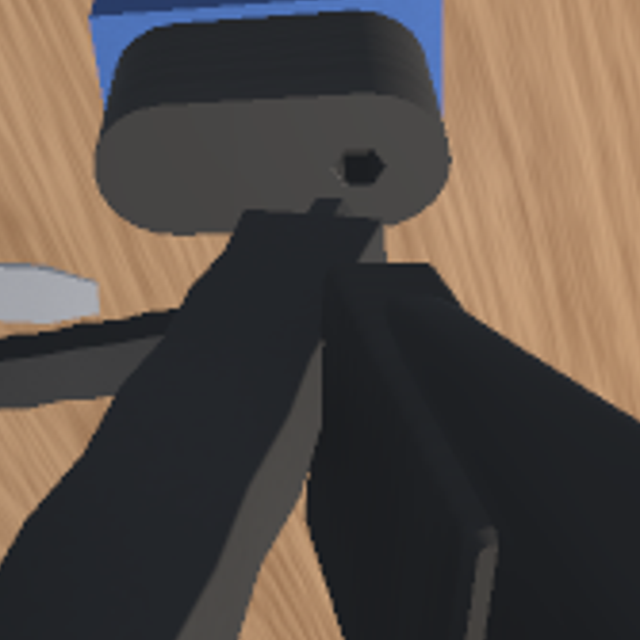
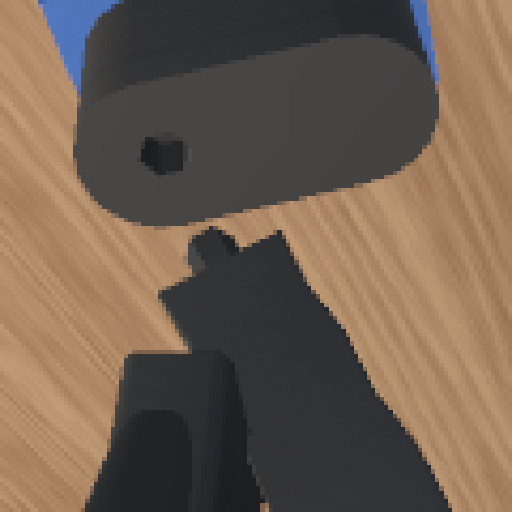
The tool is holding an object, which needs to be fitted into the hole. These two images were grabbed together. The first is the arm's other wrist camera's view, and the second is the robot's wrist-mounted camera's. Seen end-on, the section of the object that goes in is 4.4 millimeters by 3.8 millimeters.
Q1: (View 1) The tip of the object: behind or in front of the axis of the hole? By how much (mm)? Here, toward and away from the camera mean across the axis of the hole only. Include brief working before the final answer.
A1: View 1: tip at [332, 217], hole at [358, 167]
View 2: tip at [208, 245], hole at [165, 154]
Let g be the gap along the axis, d the offset away from view 1's camera, and s the offset to the right in view 1
s ≈ -2.7 mm
In view 1 it looks 3.9 mm out along the axis: 0.57 g + 0.82 d + 0.02 s = 3.9
In view 2 it looks 7.5 mm out along the axis: 0.54 g - 0.78 d + 0.31 s = 7.5
Solving: g = 11.2 mm, d = -2.9 mm
Answer: In front, 2.9 mm
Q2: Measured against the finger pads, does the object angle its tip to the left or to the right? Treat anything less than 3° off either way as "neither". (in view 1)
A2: Right
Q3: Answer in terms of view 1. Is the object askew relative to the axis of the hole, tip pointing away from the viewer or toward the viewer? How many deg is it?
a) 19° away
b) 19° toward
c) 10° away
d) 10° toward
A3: c
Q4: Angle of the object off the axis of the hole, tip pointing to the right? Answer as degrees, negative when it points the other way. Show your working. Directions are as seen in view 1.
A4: Tip at [332, 217]
30 mm back along its center line: [203, 446]
If it were straight, that would be at [360, 519]
The difference has a component of 146.5 px to the left
At about 16.8 px/mm, that's 146.5 / 16.8 = 8.7 mm
Its rear end leans asin(8.7 / 30) = 17° that way, so its tip points to the right
Answer: 17
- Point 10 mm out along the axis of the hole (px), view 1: [367, 233]
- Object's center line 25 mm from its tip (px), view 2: [330, 459]
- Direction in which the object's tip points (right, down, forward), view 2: [-0.45, -0.66, 0.60]
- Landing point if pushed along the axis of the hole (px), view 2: [205, 171]
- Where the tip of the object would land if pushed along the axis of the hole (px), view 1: [325, 144]
